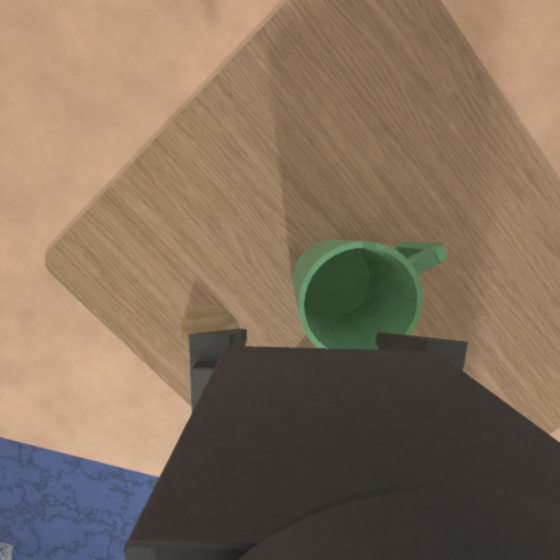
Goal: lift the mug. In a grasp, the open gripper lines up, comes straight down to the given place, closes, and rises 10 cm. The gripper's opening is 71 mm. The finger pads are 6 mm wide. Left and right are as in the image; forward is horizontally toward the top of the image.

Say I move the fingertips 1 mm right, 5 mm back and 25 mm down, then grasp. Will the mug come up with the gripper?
Yes
